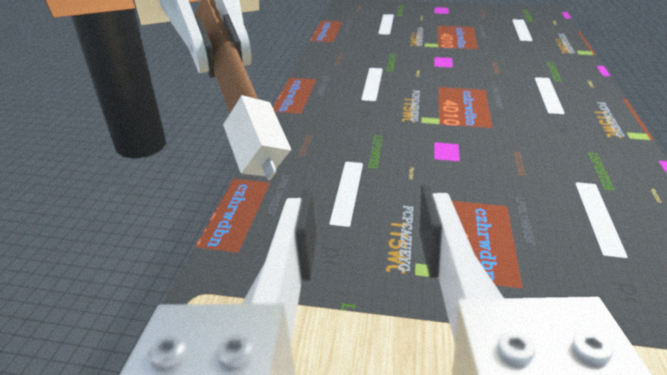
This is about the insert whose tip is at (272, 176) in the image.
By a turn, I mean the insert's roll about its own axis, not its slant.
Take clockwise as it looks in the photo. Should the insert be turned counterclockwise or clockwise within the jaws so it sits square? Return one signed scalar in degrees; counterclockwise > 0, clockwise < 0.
31.0

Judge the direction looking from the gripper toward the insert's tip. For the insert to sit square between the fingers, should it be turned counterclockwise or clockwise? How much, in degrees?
31.0° clockwise

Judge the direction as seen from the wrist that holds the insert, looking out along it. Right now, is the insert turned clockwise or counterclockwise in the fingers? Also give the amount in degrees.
31.0° counterclockwise
